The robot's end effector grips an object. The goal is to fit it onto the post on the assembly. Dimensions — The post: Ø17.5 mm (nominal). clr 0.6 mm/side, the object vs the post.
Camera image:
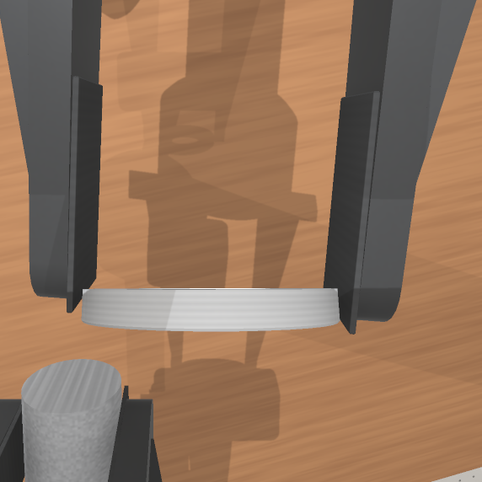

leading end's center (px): (208, 319)
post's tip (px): (72, 383)
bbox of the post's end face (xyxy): [21, 359, 121, 413]
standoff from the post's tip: 20.5 mm
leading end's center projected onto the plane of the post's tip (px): (207, 460)
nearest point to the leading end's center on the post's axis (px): (69, 273)
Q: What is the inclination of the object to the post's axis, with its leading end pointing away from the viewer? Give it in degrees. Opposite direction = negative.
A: -20
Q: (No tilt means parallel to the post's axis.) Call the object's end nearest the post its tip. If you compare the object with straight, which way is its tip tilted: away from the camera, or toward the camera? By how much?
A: Toward the camera, 20 degrees
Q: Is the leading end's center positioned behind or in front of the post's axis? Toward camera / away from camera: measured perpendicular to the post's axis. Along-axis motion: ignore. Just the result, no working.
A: in front
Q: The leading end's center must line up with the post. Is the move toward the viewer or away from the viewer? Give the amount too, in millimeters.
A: away, 21.7 mm
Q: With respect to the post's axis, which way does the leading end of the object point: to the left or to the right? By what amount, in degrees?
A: left, 2°
